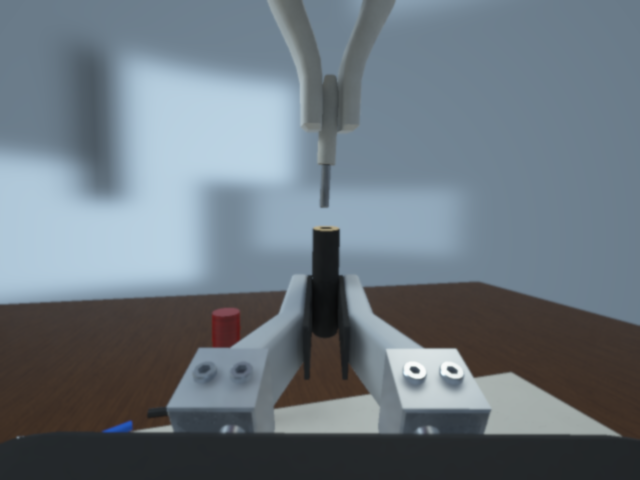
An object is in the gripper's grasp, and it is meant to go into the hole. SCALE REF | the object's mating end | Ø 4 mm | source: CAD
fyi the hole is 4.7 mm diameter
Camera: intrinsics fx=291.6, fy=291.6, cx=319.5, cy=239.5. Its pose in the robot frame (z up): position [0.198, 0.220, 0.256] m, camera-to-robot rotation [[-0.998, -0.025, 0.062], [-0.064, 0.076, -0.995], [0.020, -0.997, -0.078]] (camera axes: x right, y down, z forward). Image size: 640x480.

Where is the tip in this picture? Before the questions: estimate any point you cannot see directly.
(324, 207)

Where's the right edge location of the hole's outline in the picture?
(332, 228)

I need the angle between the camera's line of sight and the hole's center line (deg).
80

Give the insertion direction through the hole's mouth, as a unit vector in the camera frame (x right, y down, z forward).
[-0.01, 0.98, 0.22]

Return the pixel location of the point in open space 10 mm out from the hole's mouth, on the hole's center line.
(326, 200)

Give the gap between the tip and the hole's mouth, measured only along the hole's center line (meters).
0.0056

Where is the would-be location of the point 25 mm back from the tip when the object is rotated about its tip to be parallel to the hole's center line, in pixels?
(324, 145)

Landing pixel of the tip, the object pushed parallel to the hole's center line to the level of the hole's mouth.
(323, 221)

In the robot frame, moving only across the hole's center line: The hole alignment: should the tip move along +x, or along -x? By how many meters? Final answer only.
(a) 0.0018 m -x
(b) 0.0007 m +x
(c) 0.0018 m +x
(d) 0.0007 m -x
a

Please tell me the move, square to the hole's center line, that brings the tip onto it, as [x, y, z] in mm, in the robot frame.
[-1.8, 16.9, -2.4]

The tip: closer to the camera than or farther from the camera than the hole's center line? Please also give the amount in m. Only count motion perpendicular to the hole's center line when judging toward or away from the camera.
0.0171 m farther

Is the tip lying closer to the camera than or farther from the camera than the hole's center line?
Farther

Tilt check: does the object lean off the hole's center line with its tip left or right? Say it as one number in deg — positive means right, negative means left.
-2

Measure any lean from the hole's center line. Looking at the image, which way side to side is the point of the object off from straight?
Left

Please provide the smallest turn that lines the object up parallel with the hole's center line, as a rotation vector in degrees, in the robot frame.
[-6, 2, 0]

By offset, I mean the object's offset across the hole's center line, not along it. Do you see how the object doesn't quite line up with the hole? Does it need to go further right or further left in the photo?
It needs to go further right.

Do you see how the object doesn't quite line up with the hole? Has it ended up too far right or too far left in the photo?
It's ended up too far left.

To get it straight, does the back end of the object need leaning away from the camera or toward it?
Toward the camera

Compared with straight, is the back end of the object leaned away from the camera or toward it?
Away from the camera
